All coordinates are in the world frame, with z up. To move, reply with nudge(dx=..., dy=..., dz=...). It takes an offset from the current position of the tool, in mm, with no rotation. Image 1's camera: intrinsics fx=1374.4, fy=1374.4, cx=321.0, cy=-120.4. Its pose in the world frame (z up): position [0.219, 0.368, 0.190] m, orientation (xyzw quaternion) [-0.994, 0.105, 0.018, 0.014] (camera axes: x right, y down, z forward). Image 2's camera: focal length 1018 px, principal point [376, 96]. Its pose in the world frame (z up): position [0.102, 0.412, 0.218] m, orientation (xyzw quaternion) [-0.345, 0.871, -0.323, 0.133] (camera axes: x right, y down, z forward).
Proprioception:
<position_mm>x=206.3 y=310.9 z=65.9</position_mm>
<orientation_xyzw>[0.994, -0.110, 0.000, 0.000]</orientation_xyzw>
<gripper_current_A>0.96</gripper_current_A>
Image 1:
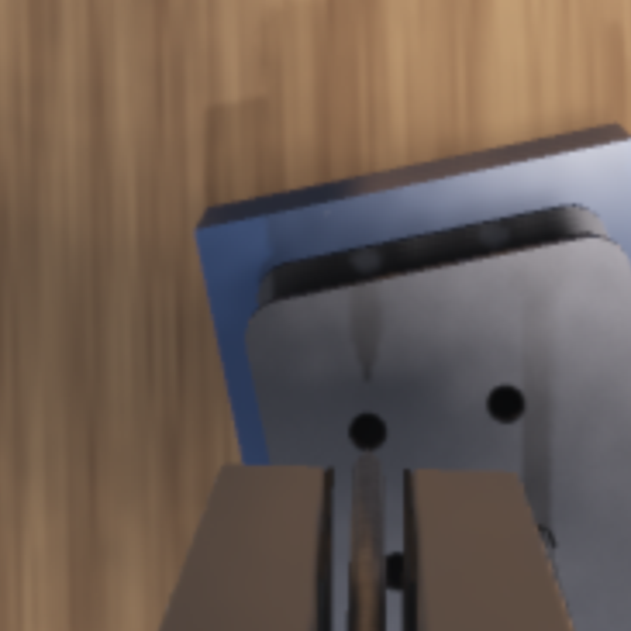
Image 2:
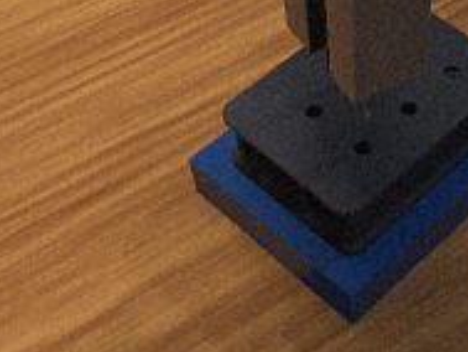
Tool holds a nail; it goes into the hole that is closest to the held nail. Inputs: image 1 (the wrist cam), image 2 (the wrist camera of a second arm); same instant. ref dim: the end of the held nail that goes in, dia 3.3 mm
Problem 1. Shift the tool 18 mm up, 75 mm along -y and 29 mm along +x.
nudge(dx=29.0, dy=-75.0, dz=18.0)
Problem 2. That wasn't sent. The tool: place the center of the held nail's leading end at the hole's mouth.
nudge(dx=0.0, dy=0.0, dz=-5.9)
